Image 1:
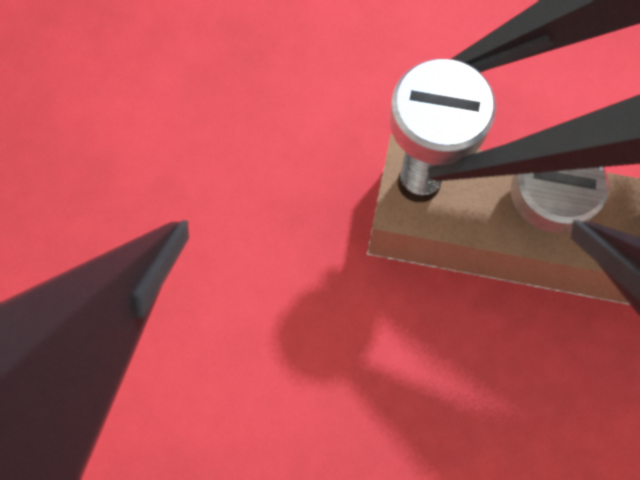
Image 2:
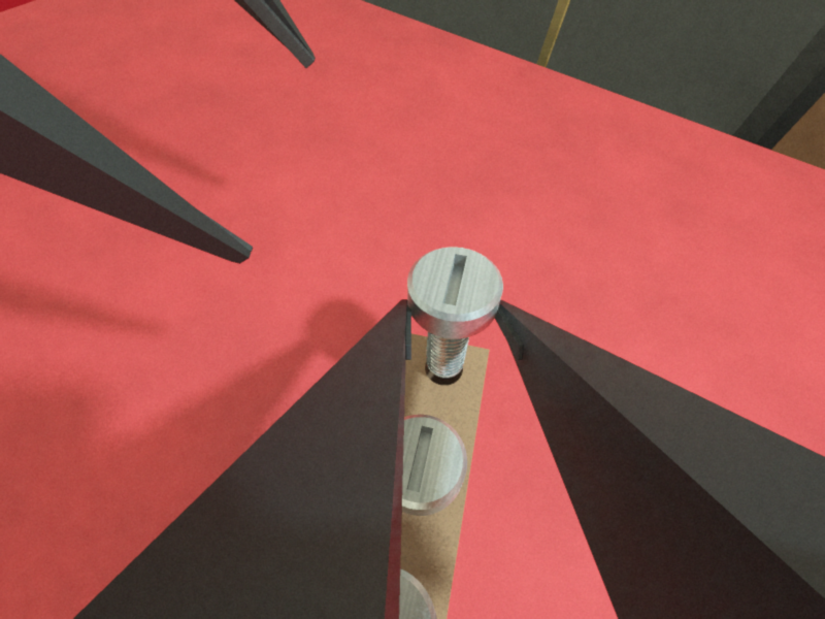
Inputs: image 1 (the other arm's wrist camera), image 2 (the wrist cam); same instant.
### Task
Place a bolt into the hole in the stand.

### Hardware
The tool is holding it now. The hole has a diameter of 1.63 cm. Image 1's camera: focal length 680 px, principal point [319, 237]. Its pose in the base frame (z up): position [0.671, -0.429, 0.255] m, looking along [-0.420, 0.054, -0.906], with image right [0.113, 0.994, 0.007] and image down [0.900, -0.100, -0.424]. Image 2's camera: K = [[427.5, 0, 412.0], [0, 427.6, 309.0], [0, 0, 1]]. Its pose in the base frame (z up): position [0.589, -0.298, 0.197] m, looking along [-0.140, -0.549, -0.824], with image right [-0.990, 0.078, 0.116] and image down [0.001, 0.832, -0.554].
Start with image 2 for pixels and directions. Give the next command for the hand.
It's lined up and straight, so guide it straight in.
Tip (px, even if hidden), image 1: [421, 175]
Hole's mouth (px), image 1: [419, 182]
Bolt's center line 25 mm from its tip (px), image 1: [431, 145]
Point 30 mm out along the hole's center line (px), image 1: [430, 146]
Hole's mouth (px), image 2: [443, 368]
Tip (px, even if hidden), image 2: [444, 361]
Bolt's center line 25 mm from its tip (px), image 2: [449, 328]
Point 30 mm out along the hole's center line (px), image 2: [448, 330]
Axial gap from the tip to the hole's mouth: 6.2 mm
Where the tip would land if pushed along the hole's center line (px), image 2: [443, 368]
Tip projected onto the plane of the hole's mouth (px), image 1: [419, 182]
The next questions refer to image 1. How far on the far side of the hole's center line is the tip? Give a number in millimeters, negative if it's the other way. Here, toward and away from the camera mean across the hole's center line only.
0.1
